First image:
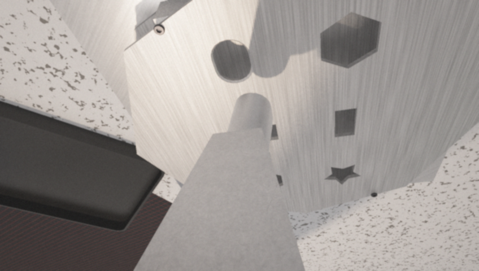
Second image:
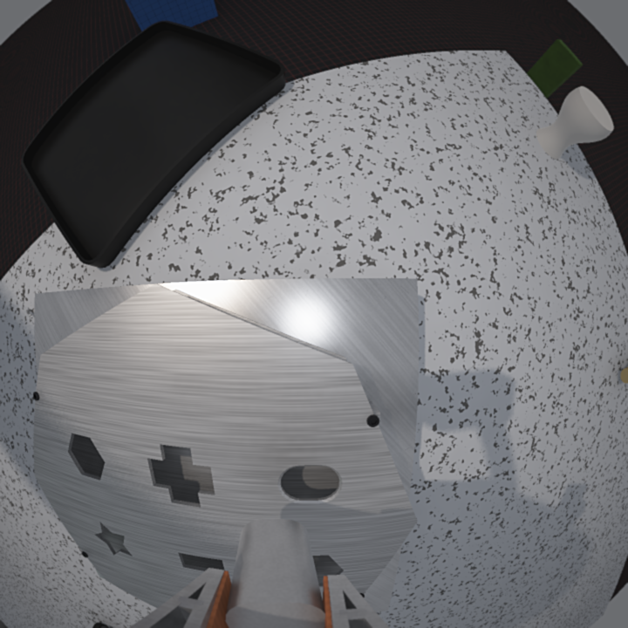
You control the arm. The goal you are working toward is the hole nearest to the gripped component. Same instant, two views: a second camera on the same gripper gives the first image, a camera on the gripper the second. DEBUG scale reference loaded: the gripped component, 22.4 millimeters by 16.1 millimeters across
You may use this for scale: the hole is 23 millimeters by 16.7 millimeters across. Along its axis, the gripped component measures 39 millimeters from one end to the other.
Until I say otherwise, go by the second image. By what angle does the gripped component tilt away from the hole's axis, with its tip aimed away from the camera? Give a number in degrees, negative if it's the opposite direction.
8

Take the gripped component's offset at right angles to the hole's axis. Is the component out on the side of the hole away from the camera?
Yes

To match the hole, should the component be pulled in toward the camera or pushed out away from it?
Pulled in

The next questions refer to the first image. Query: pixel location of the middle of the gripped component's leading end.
[254, 112]

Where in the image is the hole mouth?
[232, 62]

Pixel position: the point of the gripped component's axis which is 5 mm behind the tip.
[252, 120]

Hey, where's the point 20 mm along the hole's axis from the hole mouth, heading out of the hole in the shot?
[230, 90]

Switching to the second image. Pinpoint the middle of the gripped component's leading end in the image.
[274, 538]

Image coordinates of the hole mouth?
[310, 485]

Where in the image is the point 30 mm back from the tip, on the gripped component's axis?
[275, 599]

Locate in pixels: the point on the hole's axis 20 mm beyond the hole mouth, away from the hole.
[310, 515]

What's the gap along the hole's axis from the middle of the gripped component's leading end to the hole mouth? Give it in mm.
23.0 mm

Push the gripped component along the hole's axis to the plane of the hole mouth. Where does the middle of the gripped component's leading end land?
[279, 501]

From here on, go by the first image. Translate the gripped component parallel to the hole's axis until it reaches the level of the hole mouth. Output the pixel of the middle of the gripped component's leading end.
[253, 80]

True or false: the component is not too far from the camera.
False

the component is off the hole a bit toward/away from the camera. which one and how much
away, 9.9 mm
